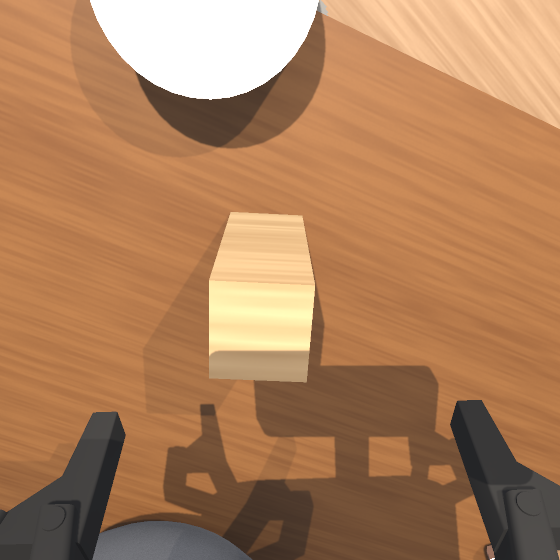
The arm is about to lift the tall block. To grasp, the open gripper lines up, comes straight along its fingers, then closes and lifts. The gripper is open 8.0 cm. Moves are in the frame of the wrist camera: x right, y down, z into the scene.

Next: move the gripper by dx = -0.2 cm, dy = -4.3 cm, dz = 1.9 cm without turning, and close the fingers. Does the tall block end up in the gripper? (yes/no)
yes

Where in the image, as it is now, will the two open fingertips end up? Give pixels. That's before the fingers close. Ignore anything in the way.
(136, 249) and (422, 239)

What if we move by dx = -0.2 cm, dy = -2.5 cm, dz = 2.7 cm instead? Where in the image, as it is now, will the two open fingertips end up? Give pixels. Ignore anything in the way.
(143, 313) and (413, 304)

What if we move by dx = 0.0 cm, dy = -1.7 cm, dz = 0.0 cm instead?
(121, 352) and (453, 341)

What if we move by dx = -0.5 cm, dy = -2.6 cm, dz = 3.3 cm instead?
(138, 308) and (397, 300)

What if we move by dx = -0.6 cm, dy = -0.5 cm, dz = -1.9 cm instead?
(62, 424) and (454, 411)
